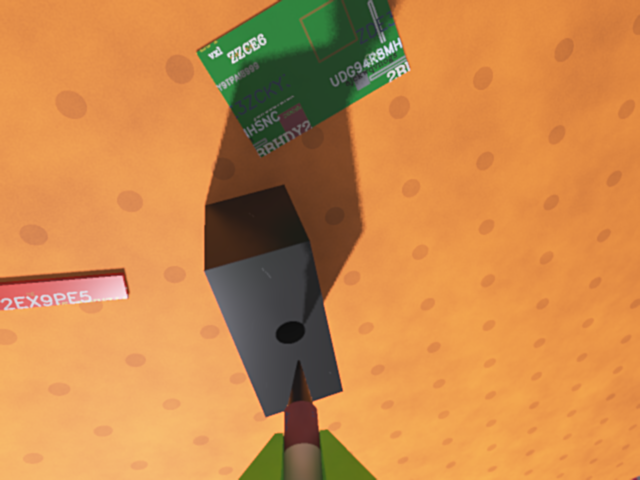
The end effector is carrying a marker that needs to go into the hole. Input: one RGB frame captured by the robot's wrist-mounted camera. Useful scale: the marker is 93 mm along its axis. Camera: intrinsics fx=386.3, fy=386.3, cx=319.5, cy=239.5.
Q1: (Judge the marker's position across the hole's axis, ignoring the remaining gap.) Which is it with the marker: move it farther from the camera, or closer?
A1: Move it closer to the camera, 7.3 mm.
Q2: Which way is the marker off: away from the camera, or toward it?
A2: away
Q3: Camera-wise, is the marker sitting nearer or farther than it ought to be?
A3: farther
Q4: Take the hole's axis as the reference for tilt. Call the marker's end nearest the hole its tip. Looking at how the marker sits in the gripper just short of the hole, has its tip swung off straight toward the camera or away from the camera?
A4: Its tip has swung 2° away from the camera.
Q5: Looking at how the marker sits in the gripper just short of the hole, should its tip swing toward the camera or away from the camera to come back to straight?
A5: Its tip should swing 2° toward the camera.
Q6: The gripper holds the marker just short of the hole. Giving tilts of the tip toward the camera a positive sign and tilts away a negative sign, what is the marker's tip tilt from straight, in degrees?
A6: -2°
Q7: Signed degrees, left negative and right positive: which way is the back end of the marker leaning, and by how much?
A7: -10°
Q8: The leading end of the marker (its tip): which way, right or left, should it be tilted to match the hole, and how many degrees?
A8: Left, 10°
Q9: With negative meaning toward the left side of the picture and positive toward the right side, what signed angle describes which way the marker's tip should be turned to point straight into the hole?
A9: -10°
